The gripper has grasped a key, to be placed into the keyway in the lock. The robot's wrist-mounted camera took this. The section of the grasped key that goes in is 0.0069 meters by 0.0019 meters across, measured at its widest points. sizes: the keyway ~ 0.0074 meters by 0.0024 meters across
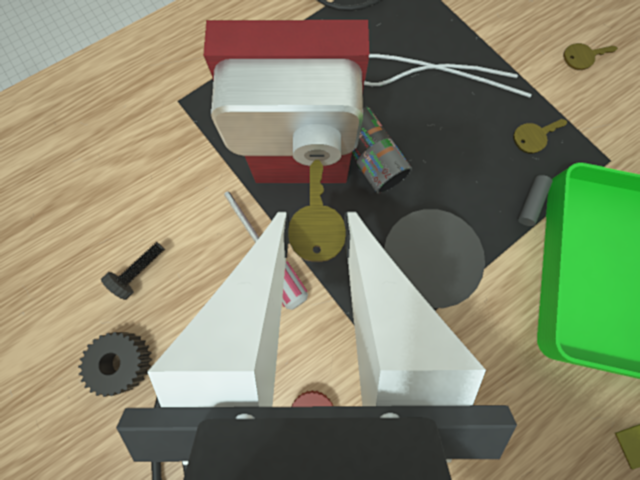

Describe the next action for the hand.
It's lined up and straight, so push it straight in.
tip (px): (317, 160)
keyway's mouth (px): (317, 155)
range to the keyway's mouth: 19.1 cm
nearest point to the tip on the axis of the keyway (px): (317, 160)
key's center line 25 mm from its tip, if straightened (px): (317, 208)
